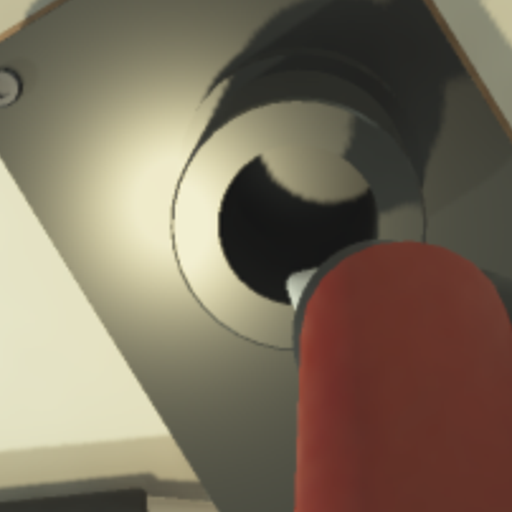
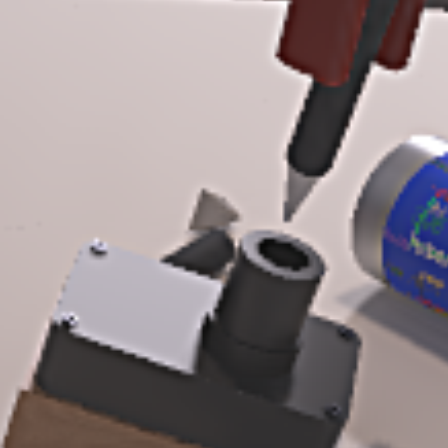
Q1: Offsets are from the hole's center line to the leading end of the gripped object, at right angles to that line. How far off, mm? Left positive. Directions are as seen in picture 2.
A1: 2.9 mm
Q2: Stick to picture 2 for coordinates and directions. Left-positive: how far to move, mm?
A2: -2.9 mm
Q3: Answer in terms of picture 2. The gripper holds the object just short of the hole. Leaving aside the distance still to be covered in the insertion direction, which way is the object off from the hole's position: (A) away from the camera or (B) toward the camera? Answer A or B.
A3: A
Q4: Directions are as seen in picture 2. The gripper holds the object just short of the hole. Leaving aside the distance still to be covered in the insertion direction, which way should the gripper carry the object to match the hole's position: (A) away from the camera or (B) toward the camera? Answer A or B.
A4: B
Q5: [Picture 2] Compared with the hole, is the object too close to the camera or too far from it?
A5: Too far
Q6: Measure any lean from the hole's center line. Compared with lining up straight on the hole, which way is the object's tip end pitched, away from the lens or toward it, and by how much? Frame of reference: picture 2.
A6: Away from the lens, 17°
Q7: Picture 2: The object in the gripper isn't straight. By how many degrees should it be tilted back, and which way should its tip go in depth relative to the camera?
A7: 17°, tip toward the camera
